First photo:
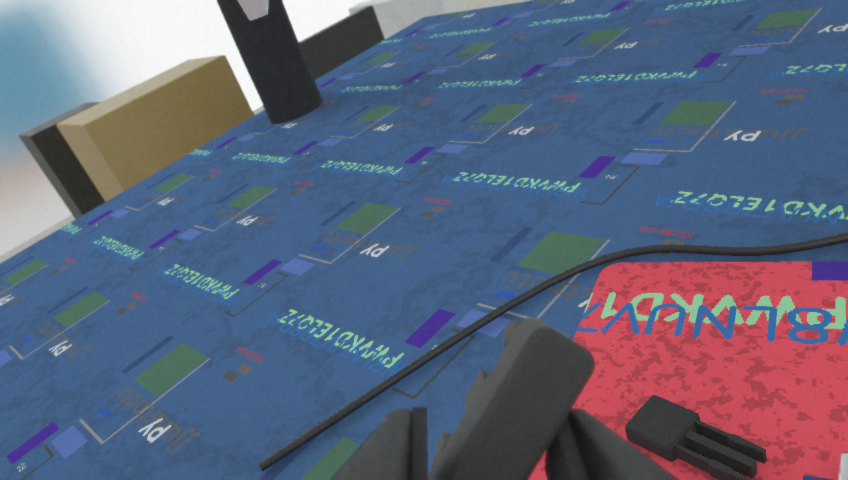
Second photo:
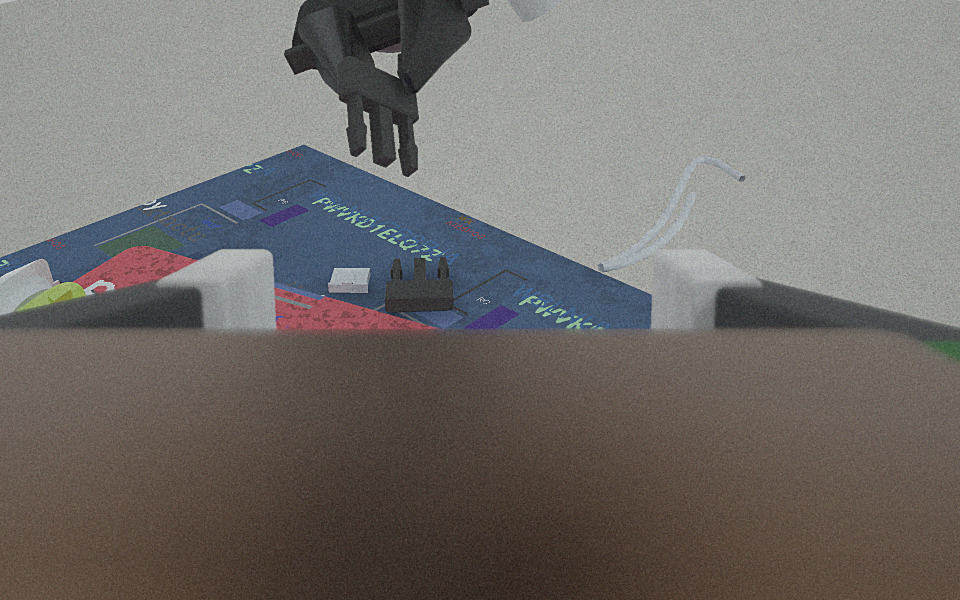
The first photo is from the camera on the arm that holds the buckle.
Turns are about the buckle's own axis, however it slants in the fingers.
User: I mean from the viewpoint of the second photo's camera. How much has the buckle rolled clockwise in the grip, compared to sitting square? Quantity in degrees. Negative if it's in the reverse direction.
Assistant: -31
